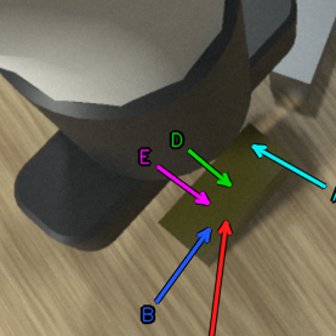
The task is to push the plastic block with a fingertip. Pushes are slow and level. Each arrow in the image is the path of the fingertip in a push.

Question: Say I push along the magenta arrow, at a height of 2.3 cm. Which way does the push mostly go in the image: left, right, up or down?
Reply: right

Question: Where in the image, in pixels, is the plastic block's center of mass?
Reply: (228, 197)

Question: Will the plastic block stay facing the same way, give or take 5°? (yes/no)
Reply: no
